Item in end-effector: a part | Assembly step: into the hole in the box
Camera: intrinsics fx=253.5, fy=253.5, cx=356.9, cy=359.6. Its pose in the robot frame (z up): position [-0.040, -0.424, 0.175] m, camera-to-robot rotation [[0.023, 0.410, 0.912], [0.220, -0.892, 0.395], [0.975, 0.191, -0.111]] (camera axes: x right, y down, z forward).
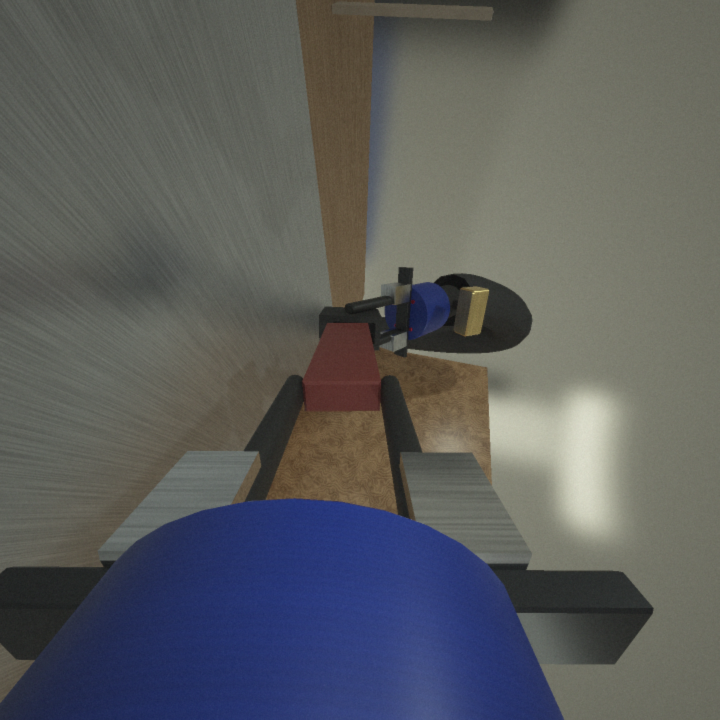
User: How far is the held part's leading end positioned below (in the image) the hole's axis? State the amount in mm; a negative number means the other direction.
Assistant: -4.1
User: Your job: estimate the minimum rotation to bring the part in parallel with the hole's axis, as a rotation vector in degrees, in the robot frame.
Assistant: [0, 0, 0]
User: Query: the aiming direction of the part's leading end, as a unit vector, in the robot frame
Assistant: [0.70, 0.69, -0.19]
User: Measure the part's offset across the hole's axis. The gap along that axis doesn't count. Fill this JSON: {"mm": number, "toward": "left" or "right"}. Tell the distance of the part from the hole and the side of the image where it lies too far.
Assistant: {"mm": 5.6, "toward": "left"}
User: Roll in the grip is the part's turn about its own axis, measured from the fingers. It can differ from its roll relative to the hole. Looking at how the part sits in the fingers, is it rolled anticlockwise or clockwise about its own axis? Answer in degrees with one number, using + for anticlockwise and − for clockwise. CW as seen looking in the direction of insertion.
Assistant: 0.0
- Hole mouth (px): (353, 332)
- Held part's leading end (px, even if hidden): (347, 331)
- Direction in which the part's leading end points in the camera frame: [-0.01, -0.36, 0.93]
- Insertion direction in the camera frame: [0.00, -0.36, 0.93]
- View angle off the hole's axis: 15.2°
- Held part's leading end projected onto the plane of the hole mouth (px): (348, 328)
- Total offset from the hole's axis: 7.0 mm
